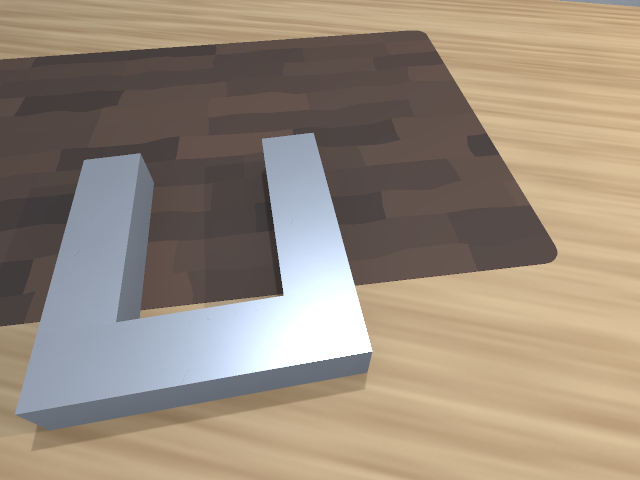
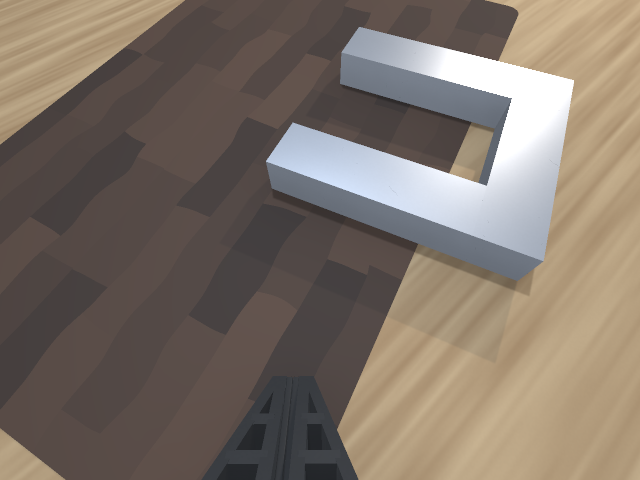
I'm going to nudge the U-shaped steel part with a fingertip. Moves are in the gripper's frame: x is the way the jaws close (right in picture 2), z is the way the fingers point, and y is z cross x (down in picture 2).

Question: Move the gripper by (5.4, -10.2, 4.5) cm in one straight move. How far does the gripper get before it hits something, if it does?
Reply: All the way
